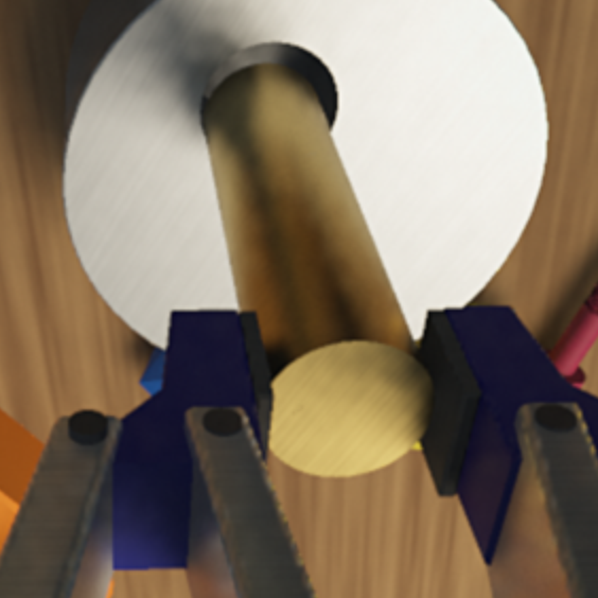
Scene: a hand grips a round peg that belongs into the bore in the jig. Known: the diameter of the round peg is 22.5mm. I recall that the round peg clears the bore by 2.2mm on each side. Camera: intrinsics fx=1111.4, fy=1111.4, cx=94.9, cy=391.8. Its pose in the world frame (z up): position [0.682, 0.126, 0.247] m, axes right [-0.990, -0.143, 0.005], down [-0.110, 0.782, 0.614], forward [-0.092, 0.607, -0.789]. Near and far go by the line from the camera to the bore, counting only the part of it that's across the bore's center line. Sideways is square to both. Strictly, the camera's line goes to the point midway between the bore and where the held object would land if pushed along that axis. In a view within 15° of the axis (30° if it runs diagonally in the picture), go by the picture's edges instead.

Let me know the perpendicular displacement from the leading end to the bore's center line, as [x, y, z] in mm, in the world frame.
[-1.3, -2.0, 0.0]
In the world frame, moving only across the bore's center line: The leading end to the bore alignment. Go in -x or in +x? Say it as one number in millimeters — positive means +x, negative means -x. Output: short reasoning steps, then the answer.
Move right ≈ 2.1 mm, along [-0.88, -0.48, 0.00]
Move away from the camera ≈ -1.1 mm, along [-0.48, 0.88, 0.00]
x: 2.1 × -0.88 + -1.1 × -0.48 = -1.3 mm
=> -1.3
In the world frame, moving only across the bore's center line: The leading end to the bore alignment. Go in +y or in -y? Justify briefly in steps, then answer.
Move right ≈ 2.1 mm, along [-0.88, -0.48, 0.00]
Move away from the camera ≈ -1.1 mm, along [-0.48, 0.88, 0.00]
y: 2.1 × -0.48 + -1.1 × 0.88 = -2.0 mm
=> -y
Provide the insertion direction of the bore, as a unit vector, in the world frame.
[0.00, 0.00, -1.00]
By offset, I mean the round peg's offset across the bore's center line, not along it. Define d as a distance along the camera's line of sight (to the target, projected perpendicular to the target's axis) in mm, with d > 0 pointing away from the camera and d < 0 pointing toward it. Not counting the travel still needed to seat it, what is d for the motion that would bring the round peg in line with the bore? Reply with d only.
-1.1
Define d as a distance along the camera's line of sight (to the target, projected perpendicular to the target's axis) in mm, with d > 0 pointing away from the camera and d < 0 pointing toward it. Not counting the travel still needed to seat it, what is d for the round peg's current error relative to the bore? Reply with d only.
1.1
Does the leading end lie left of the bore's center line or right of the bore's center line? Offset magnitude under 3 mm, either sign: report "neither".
neither
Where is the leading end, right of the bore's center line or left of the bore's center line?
Left
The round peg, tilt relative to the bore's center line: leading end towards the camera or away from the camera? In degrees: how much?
0°
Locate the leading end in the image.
(260,119)
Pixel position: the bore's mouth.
(269,109)
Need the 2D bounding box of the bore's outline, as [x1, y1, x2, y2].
[200, 42, 339, 172]
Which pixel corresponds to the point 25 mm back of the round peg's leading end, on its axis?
(278,178)
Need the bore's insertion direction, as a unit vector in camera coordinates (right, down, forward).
[-0.01, -0.61, 0.79]
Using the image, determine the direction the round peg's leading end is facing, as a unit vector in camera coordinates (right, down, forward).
[-0.01, -0.61, 0.79]
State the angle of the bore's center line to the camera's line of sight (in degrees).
25
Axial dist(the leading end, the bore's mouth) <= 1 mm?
Yes
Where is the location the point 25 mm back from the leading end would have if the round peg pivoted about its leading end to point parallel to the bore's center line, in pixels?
(278,178)
